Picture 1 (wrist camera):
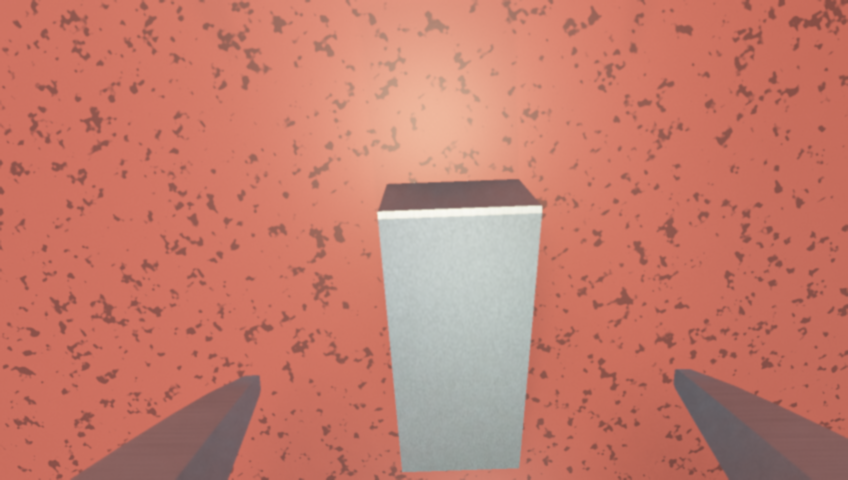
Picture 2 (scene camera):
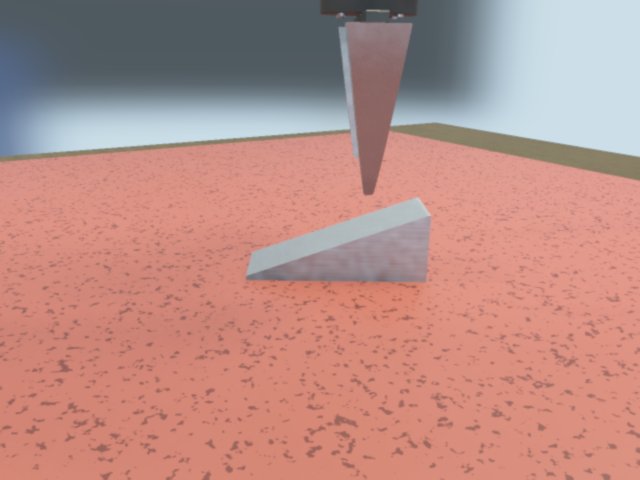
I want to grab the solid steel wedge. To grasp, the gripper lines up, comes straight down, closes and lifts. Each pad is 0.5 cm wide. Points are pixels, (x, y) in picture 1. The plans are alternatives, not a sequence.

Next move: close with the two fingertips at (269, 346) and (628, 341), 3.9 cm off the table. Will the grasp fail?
Yes.

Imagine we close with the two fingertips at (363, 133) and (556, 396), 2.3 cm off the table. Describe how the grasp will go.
It slips out of the fingers as they lift.

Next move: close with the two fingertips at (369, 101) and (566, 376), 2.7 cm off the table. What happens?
It slips out as the fingers close.

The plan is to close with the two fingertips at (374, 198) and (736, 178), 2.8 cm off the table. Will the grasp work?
No.

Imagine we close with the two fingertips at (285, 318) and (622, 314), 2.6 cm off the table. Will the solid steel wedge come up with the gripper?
Yes

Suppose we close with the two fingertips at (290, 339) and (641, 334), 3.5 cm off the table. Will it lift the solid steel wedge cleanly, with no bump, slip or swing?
No.

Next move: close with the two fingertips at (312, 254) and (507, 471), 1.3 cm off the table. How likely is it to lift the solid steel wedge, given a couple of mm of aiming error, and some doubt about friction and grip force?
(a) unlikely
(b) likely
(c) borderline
a
